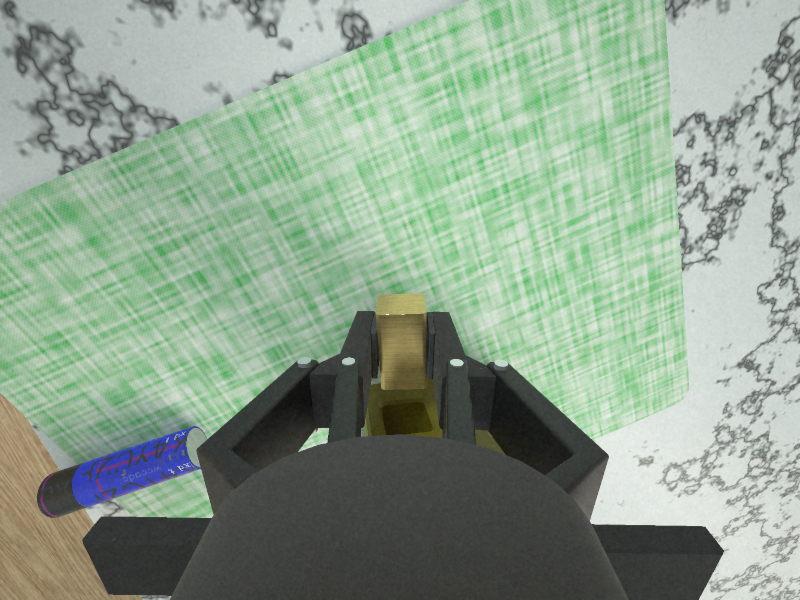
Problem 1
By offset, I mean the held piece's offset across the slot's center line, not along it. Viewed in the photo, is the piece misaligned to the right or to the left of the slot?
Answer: Left
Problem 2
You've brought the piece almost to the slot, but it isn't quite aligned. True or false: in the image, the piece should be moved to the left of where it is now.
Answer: False
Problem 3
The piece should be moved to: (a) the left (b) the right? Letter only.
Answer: b
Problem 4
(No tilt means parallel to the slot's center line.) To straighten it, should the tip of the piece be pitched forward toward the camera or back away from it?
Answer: The tip should be pitched forward toward the camera.
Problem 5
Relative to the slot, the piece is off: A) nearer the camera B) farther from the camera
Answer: B
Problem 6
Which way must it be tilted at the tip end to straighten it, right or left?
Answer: left
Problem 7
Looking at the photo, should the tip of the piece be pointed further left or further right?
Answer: It should be pointed further left.
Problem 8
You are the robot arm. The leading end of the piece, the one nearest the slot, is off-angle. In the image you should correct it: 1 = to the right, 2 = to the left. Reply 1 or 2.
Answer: 2
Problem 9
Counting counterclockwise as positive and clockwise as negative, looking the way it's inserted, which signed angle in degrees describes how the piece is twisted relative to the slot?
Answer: -11°
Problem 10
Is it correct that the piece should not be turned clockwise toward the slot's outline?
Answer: Yes
